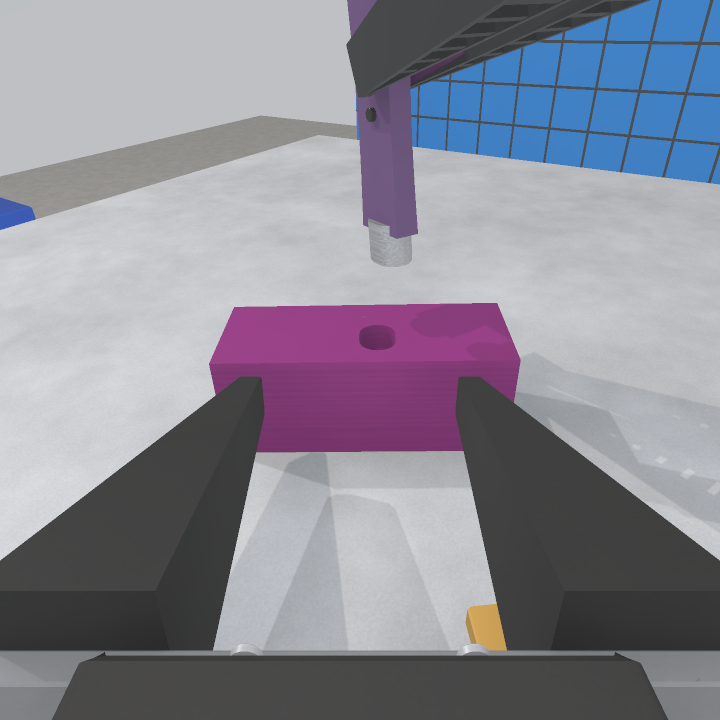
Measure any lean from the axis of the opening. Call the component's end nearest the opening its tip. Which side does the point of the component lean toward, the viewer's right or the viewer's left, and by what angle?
The viewer's right, 3°
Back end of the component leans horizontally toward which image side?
Left
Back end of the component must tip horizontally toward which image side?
Right
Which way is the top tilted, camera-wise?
Away from the camera.
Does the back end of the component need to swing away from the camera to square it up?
No
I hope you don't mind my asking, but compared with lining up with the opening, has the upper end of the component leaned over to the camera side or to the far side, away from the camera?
Far side
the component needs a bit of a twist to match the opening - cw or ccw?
cw
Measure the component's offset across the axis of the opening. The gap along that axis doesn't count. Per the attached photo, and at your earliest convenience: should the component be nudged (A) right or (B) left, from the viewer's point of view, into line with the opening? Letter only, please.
B
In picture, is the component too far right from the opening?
Yes
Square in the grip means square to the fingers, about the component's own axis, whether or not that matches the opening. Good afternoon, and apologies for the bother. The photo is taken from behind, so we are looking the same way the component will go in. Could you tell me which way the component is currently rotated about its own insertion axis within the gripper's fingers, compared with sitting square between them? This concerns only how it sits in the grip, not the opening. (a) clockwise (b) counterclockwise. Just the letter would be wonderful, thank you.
a
